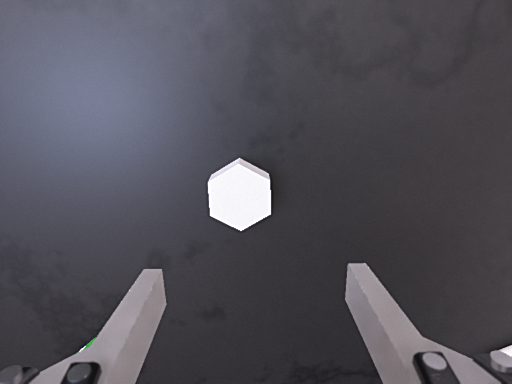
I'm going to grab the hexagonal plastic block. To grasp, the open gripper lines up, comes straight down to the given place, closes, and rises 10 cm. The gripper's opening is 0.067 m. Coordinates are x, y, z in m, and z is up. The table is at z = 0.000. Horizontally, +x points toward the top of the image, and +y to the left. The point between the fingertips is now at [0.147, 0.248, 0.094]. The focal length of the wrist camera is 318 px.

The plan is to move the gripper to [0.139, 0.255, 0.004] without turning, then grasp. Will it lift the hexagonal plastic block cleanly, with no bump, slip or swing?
Yes.
